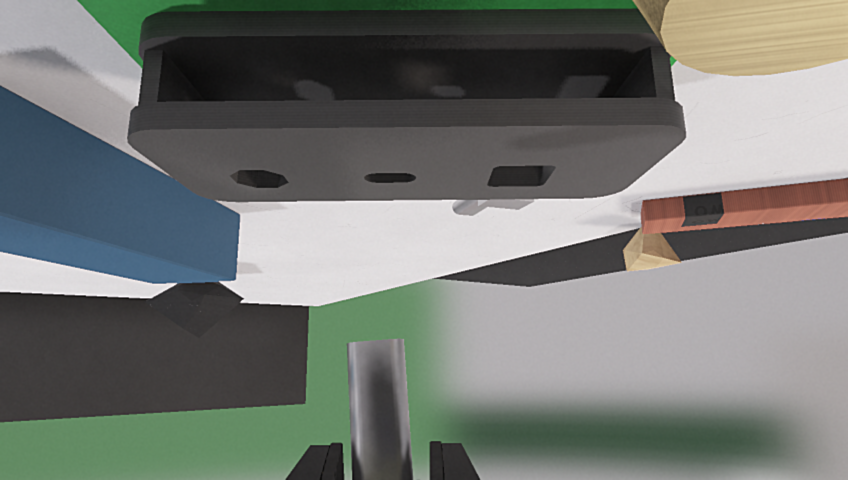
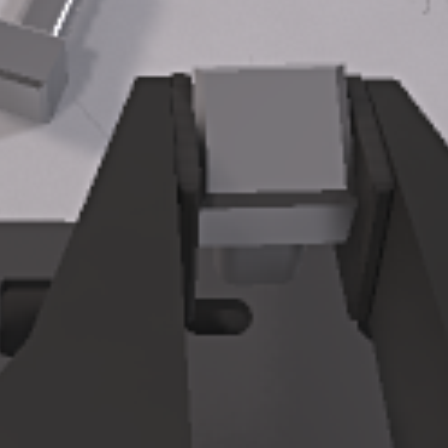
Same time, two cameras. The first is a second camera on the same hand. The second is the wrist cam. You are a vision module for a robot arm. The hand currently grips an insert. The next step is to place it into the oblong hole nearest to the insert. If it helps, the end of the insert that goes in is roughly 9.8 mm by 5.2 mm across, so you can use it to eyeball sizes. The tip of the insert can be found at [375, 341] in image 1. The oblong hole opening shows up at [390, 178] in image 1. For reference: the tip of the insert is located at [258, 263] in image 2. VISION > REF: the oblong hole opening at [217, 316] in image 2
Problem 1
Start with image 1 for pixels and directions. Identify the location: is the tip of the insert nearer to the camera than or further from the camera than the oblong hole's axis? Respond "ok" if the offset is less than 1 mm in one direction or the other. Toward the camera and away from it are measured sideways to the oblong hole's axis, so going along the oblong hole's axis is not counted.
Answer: nearer

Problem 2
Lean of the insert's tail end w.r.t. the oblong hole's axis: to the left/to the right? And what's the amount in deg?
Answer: right, 4 degrees

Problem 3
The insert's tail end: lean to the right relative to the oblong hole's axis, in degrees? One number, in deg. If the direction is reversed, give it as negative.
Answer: 4

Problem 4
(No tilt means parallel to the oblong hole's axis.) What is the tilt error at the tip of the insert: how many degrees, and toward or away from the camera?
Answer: 3° away from the camera

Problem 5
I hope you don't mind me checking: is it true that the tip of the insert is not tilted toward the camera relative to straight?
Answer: Yes

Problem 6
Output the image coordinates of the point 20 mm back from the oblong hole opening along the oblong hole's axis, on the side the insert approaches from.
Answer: [389, 280]

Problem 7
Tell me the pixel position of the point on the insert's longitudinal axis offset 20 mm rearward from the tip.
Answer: [382, 467]

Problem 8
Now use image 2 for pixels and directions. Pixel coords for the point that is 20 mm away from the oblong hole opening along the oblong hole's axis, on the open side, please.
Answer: [229, 263]

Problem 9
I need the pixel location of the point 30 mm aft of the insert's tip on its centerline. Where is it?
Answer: [271, 149]

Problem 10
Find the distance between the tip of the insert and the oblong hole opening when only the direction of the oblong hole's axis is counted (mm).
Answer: 31.1 mm

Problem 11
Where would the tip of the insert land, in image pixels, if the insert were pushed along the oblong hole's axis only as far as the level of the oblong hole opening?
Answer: [233, 347]

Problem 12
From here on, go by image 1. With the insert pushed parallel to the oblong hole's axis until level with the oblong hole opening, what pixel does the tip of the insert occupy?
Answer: [376, 169]

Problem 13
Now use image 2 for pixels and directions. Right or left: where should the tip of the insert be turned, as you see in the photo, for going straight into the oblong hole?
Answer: left
